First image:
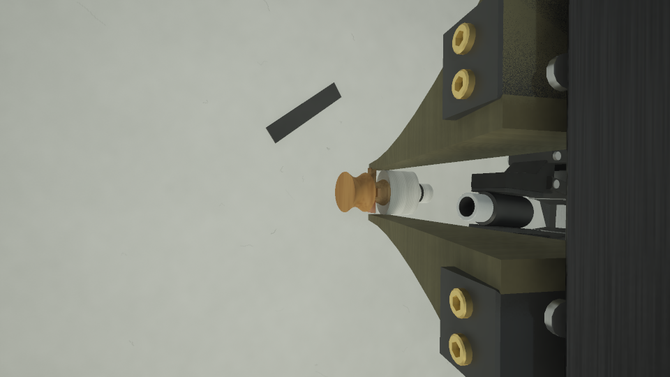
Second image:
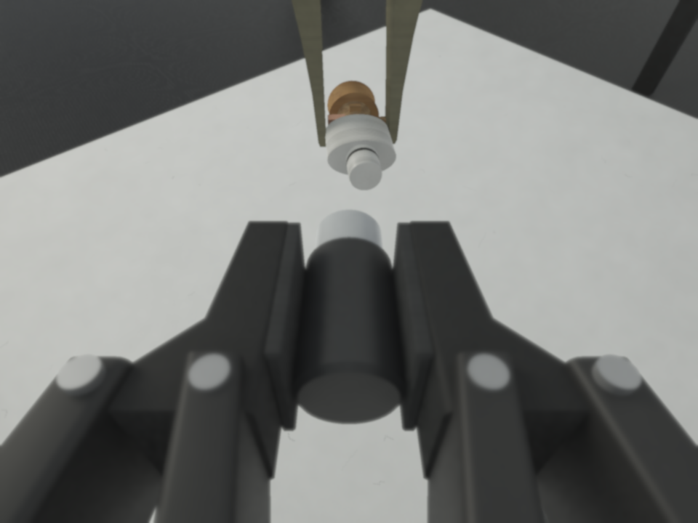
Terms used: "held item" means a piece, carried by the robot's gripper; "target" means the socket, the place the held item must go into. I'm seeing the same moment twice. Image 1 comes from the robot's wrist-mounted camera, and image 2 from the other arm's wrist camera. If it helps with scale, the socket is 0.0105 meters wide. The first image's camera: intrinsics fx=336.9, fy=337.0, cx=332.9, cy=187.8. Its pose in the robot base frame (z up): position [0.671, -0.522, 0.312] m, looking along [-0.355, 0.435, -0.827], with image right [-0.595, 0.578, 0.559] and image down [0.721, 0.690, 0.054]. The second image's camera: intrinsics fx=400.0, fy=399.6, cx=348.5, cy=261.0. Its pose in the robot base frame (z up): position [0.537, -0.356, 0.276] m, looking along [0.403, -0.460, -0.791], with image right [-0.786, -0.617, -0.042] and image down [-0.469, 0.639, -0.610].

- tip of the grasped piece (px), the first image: (426, 193)
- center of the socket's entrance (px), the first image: (466, 206)
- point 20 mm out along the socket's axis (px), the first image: (436, 203)
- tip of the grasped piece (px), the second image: (365, 177)
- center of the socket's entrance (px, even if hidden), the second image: (349, 235)
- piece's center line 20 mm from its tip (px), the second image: (358, 140)
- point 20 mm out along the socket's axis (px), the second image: (349, 187)
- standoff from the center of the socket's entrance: 2.59 cm
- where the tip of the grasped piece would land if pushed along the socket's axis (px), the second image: (369, 235)
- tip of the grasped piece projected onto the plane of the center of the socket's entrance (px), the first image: (466, 197)
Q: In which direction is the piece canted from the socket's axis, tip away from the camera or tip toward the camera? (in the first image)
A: away
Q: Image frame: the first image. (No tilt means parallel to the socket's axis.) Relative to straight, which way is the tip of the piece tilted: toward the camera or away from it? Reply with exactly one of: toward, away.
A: away
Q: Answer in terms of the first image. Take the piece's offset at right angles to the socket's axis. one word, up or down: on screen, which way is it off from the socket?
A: up
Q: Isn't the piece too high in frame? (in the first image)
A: Yes
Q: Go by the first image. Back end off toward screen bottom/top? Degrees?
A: Toward screen bottom, 5°
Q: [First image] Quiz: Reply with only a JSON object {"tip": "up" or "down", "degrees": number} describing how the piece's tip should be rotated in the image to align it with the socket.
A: {"tip": "down", "degrees": 5}
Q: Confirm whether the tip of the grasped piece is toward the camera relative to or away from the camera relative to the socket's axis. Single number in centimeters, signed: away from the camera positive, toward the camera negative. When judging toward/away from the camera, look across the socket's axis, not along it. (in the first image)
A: 0.04
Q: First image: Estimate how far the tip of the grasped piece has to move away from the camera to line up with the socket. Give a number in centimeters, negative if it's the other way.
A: -0.04
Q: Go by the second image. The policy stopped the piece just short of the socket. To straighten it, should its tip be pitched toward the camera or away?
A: Its tip should be pitched toward the camera.
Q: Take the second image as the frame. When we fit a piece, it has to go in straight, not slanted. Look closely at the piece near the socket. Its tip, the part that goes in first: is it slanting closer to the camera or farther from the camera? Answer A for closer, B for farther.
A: B
